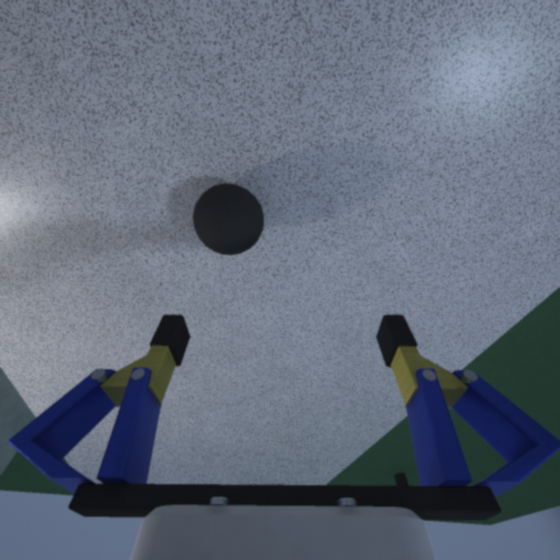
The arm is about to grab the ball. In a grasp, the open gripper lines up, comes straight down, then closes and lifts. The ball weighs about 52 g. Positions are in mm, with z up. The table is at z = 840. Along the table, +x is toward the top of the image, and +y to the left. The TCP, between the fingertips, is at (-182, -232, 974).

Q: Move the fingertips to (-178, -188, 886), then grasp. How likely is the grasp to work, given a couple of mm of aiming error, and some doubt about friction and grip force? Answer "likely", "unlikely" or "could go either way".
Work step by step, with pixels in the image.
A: Open fingertips: (160, 232) and (287, 232)
Their height above the table: 46 mm
Way in: clear.
The fingers overlap it by 8 mm from their tips.
They meet a corner or a slope.
That's too steep for friction to hold.
Answer: unlikely
